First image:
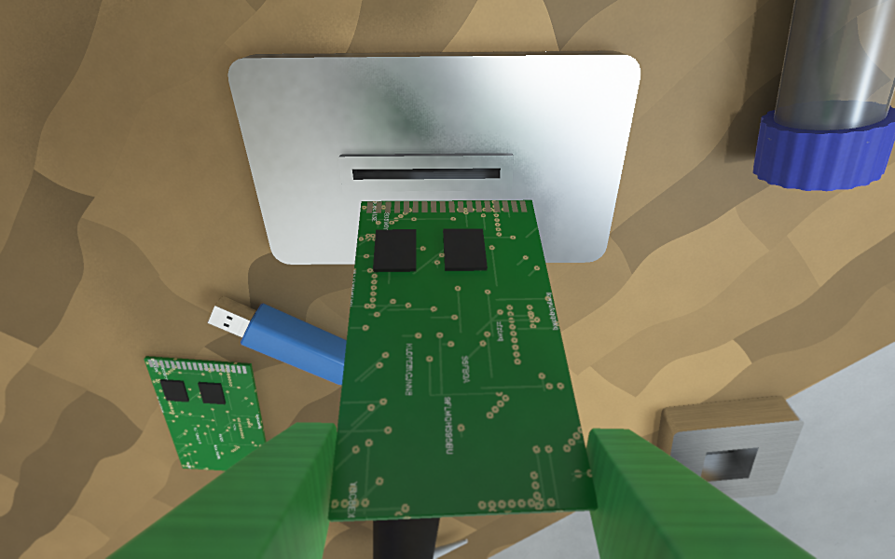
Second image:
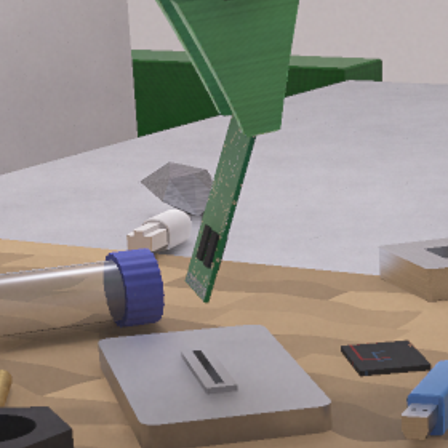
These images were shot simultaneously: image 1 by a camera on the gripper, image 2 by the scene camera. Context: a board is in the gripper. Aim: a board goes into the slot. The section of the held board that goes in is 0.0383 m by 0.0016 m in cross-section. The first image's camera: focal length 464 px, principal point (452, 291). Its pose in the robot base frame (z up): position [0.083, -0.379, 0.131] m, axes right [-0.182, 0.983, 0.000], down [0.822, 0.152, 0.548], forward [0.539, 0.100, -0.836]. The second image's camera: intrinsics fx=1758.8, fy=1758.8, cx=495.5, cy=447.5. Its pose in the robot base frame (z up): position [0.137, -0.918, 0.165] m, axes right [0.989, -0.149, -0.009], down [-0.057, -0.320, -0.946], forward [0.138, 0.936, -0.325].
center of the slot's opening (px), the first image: (426, 173)
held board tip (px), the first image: (447, 202)
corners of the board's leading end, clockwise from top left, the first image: (361, 200), (531, 199), (530, 204), (362, 205)
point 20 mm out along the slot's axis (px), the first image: (422, 202)
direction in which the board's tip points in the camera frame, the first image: [-0.05, -0.80, 0.60]
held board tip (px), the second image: (196, 292)
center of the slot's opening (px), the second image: (207, 366)
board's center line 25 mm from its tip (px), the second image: (218, 215)
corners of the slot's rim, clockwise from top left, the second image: (192, 350), (200, 350), (224, 382), (215, 383)
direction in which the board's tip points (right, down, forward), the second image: [-0.30, 0.94, 0.16]
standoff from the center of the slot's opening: 23 mm
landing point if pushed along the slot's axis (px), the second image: (200, 361)
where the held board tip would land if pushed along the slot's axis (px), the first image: (448, 169)
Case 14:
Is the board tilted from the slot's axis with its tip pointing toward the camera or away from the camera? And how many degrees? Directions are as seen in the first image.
20° toward
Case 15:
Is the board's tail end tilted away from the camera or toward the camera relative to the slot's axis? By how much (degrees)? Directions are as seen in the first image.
20° away
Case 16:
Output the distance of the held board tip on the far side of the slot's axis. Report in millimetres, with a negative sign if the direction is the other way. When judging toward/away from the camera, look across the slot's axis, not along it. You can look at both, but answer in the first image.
-2
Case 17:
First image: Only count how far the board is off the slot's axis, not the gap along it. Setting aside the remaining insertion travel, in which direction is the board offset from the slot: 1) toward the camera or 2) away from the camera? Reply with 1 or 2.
1
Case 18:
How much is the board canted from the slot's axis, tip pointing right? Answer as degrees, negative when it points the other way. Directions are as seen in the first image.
-4
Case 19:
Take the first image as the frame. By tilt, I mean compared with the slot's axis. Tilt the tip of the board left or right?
Right
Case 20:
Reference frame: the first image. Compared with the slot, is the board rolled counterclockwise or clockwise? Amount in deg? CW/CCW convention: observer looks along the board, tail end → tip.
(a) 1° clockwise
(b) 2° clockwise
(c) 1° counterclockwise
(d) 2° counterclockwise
b
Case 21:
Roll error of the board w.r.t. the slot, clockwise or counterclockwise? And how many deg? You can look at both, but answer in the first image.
2° clockwise
